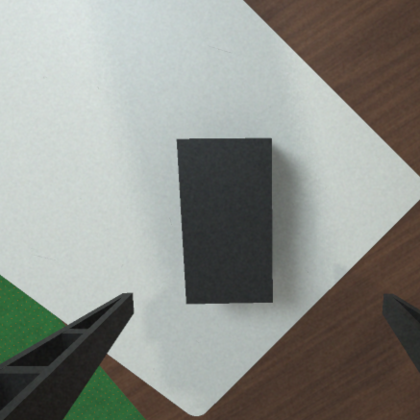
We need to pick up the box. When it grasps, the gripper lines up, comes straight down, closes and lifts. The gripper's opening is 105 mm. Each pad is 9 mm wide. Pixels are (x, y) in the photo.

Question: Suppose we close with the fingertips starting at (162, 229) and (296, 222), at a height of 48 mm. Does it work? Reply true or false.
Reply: true
